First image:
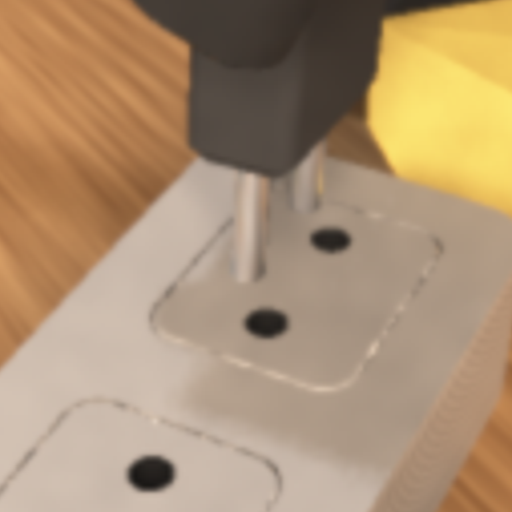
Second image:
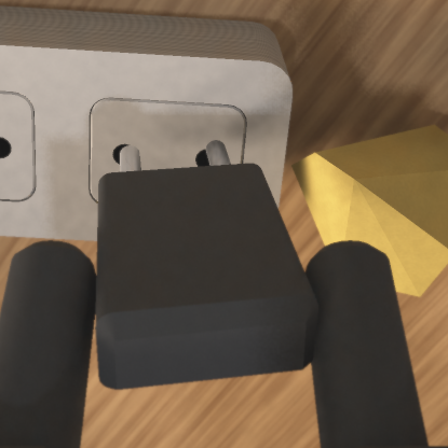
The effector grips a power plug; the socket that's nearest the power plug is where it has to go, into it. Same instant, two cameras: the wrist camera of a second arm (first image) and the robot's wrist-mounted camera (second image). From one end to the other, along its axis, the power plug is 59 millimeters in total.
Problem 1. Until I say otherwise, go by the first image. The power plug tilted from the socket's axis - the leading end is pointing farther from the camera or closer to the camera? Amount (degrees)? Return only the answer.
7 deg closer
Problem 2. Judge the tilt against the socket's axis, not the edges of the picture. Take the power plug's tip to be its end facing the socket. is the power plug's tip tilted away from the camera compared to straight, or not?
no
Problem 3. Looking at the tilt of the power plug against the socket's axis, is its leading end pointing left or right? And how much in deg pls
3 deg left
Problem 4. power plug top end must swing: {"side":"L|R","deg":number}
{"side":"L","deg":3}
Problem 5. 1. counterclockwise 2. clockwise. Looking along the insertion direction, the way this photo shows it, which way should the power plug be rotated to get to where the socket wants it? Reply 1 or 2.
2
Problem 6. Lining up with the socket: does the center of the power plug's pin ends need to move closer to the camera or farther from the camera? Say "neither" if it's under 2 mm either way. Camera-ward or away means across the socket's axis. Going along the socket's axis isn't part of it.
Closer
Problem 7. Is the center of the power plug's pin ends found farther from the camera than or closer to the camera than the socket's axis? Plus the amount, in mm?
3.1 mm farther
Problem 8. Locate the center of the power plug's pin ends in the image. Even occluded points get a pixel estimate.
(276, 240)
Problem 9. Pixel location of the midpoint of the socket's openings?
(299, 280)
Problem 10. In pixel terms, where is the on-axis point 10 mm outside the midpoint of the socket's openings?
(301, 219)
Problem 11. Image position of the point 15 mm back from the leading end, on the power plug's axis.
(284, 138)
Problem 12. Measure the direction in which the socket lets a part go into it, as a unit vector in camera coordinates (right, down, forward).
[-0.01, 0.66, 0.75]
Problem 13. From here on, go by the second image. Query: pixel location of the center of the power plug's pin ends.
(172, 150)
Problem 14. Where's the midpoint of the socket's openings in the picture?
(166, 157)
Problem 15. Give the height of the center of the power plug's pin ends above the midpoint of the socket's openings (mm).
4.0
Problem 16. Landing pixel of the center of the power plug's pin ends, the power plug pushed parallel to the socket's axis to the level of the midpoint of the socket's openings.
(173, 141)
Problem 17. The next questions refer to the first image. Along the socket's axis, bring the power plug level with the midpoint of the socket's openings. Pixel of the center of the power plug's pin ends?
(276, 264)
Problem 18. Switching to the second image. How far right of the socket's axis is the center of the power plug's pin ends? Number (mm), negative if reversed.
1.3
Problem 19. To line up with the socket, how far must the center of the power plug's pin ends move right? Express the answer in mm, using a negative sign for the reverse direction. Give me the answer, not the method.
-1.3
